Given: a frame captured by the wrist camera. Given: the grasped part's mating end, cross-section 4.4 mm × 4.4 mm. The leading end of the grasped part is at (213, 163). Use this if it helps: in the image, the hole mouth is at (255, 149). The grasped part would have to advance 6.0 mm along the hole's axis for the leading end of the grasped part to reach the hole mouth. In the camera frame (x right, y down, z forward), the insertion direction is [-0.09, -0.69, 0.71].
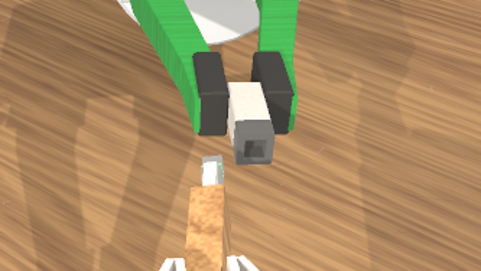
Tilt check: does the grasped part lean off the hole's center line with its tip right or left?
Right
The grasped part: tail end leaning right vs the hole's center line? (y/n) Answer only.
No
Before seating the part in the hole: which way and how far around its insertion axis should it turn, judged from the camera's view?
clockwise 11°
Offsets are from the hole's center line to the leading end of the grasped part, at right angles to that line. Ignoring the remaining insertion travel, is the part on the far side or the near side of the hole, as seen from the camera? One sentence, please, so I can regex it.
It is on the near side.
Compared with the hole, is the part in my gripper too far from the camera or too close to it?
It's too close to the camera.
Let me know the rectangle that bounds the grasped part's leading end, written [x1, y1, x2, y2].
[202, 154, 224, 172]
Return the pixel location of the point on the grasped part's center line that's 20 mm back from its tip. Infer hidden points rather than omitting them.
(210, 220)
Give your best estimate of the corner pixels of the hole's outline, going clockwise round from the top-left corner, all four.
(245, 140), (266, 140), (264, 157), (243, 158)
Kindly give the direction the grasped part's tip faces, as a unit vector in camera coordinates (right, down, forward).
[0.05, -0.70, 0.71]
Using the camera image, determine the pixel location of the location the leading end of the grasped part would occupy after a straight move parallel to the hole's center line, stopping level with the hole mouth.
(211, 148)
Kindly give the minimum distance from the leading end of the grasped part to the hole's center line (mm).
10.6
